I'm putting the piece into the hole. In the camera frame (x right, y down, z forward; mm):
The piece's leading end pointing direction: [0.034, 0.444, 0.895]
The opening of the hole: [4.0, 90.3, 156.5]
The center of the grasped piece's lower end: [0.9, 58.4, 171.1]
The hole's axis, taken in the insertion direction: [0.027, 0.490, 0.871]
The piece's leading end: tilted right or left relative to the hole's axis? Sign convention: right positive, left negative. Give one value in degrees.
0

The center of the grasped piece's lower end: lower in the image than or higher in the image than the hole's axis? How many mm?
Higher, 35.0 mm

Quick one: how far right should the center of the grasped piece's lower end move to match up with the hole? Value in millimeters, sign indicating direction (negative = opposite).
3.0

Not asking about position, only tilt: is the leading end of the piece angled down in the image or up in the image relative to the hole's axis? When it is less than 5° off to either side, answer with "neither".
neither
